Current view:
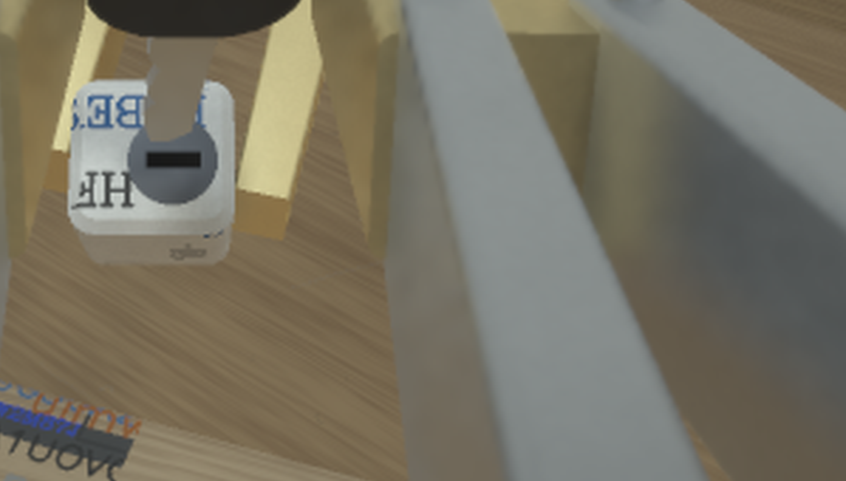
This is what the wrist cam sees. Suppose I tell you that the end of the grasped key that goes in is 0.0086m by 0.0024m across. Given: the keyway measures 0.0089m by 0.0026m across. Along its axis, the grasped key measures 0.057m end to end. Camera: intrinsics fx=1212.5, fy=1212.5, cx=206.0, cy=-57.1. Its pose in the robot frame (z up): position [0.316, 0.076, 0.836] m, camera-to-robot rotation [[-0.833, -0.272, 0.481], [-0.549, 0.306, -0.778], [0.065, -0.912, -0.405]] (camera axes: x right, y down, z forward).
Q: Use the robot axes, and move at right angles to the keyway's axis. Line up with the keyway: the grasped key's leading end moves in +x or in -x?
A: -x

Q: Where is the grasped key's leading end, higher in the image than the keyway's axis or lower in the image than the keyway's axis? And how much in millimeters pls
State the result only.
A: 0.2 mm lower

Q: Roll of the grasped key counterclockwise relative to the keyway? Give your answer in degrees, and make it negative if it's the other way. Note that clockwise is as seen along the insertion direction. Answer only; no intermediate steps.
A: 3.2

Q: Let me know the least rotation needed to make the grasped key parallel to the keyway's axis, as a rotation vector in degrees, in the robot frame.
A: [-13, -2, -4]

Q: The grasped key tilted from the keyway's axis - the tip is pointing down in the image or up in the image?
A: Down

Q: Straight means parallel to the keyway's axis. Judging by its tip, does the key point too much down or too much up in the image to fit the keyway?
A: down

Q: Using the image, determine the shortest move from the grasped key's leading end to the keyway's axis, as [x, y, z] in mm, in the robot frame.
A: [-1.3, -1.1, 0.2]

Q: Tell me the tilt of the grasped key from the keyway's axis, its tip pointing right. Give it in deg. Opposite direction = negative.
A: -7.5

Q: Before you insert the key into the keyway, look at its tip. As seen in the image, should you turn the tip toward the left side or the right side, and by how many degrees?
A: The right side, 7.5 degrees

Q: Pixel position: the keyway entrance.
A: (172, 159)

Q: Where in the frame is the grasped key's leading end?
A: (159, 134)

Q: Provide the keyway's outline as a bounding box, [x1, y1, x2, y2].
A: [145, 151, 200, 167]

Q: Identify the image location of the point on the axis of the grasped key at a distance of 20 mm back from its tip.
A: (174, 67)

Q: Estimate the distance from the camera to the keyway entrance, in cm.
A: 19.8 cm

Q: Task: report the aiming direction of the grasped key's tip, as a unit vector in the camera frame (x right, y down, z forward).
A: [-0.14, 0.58, 0.80]

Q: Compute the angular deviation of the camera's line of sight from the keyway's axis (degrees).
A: 13.7

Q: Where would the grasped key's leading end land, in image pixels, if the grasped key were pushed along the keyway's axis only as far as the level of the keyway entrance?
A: (162, 160)

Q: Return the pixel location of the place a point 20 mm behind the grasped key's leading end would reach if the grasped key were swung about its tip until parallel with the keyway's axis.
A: (154, 95)

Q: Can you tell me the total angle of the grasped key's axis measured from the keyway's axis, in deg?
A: 14.2
